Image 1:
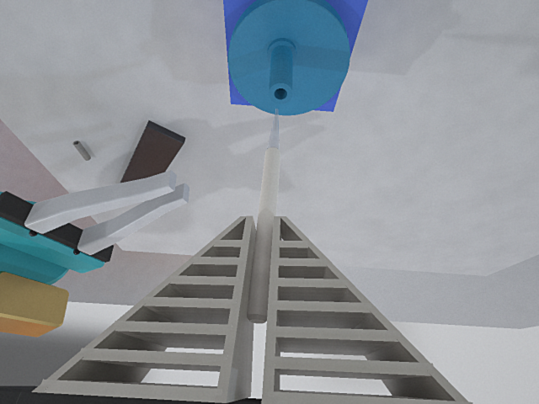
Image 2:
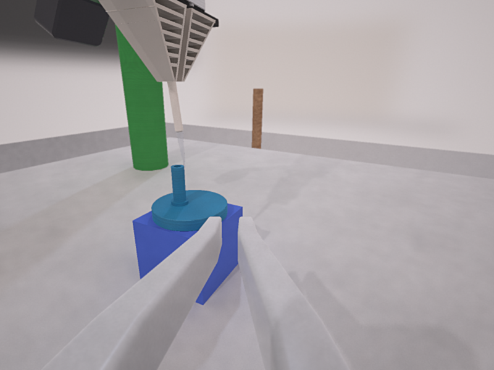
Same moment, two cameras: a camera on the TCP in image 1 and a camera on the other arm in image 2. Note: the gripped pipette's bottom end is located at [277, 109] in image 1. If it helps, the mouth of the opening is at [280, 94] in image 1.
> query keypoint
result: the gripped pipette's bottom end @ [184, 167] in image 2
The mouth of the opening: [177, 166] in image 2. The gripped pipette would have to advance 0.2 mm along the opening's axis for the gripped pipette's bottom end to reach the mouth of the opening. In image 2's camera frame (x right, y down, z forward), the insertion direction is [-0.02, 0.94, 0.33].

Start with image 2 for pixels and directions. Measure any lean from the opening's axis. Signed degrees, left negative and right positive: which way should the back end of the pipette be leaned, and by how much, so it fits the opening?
+5°
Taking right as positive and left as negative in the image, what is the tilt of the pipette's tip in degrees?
5°
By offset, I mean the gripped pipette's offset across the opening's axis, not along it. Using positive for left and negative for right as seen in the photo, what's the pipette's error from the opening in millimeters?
-5.6 mm
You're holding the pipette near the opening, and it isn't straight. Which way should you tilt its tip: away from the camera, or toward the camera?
away
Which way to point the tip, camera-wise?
Away from the camera.
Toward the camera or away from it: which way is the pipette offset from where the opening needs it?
Toward
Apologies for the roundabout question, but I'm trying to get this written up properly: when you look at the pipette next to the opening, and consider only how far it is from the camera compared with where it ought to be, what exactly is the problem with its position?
It's too close to the camera
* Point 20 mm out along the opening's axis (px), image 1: [279, 126]
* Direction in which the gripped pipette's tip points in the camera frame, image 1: [0.07, -0.79, 0.61]
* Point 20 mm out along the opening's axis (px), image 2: [175, 141]
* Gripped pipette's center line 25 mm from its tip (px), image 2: [179, 135]
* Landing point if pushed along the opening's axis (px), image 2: [184, 168]
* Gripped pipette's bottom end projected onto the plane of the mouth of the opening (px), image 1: [277, 109]
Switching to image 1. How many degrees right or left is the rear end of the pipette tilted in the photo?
2° left.
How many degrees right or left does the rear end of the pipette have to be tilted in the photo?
2° right.
